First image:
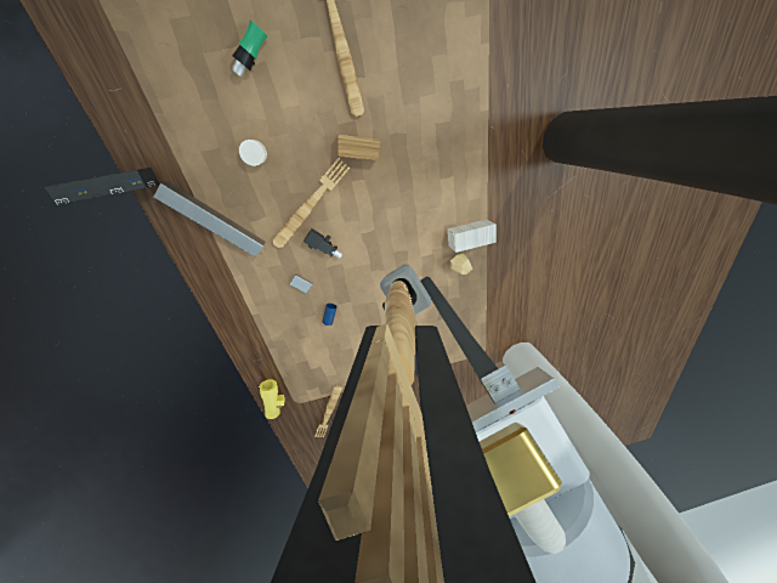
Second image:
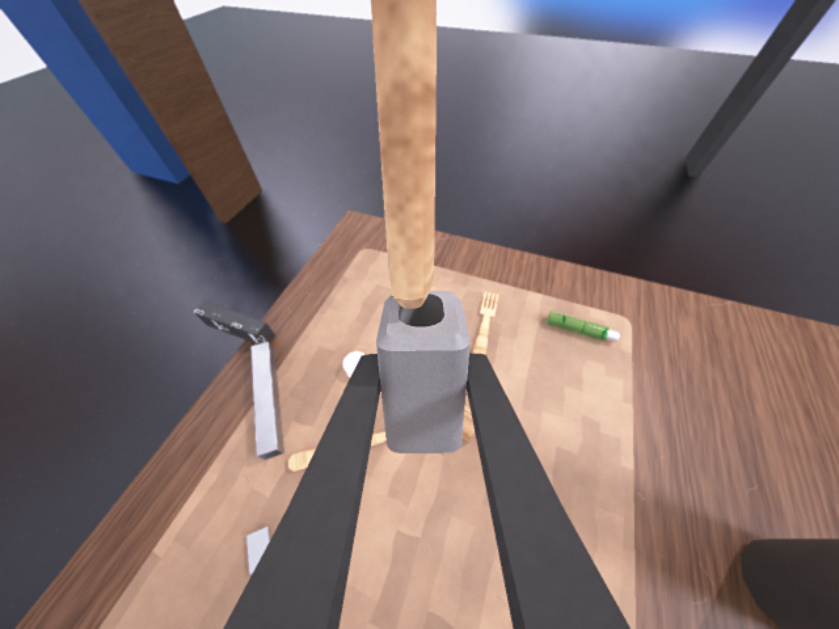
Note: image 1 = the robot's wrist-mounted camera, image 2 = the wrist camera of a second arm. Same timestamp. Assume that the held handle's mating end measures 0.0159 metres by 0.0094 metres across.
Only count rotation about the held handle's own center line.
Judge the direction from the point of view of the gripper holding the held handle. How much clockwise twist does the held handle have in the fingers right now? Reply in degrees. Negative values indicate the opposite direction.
-19.9
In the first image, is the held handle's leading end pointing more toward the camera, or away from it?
away
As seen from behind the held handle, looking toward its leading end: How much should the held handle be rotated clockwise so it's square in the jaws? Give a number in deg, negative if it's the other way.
19.9
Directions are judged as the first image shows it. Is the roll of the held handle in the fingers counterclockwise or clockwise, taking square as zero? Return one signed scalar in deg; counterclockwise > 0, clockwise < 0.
19.9
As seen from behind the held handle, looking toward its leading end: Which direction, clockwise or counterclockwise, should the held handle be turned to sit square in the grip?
clockwise
